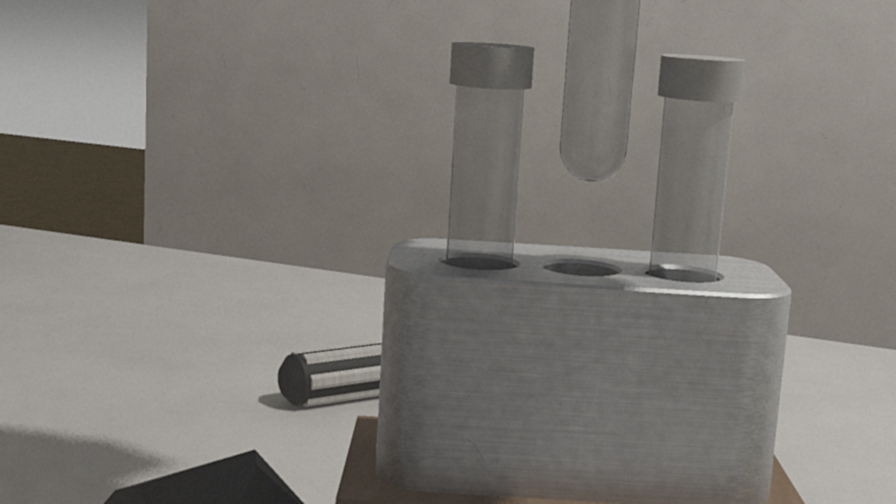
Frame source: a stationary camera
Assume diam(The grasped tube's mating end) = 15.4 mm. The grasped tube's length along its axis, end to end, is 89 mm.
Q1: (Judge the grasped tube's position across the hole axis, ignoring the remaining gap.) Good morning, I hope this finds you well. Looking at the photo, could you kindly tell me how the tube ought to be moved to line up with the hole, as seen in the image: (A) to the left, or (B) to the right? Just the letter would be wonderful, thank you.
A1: A
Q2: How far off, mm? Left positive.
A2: -1 mm
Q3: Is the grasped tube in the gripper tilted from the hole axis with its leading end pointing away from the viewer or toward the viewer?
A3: away
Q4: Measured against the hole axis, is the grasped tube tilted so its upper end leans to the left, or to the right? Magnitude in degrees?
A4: 0.2° right
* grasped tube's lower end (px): (590, 181)
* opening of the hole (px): (581, 267)
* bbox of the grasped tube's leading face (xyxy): [583, 179, 597, 182]
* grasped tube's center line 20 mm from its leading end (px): (597, 94)
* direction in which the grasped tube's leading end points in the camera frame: [-0.05, 0.96, 0.27]
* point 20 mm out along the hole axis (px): (587, 181)
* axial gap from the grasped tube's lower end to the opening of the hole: 20 mm
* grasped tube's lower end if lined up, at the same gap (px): (587, 182)
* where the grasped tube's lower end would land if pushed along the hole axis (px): (584, 265)
